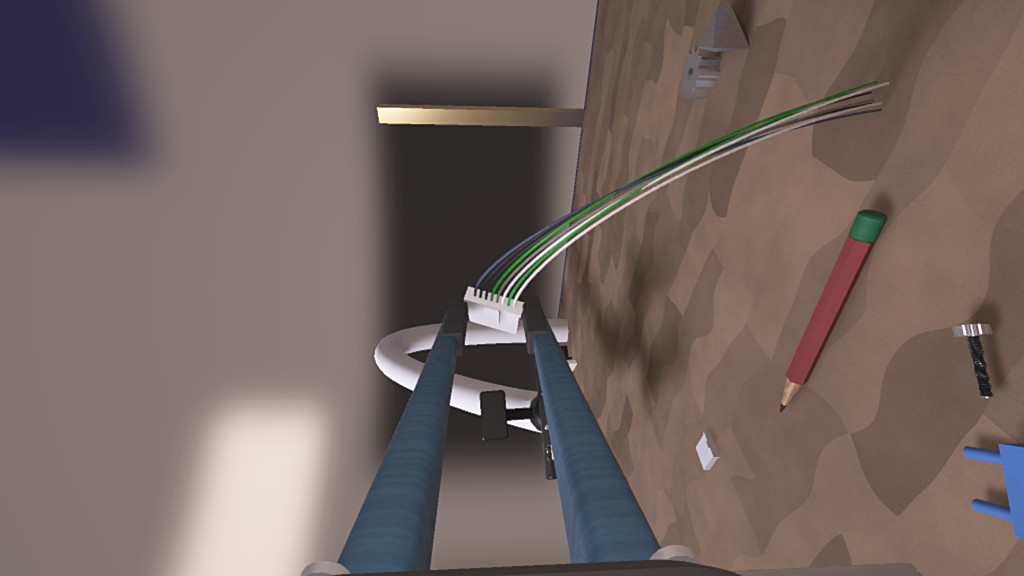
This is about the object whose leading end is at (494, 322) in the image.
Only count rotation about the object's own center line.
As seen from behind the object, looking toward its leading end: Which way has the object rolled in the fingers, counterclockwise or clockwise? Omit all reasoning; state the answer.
clockwise
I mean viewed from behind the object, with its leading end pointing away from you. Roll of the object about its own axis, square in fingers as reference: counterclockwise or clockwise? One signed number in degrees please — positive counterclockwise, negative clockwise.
-19
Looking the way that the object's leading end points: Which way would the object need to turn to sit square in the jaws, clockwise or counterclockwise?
counterclockwise
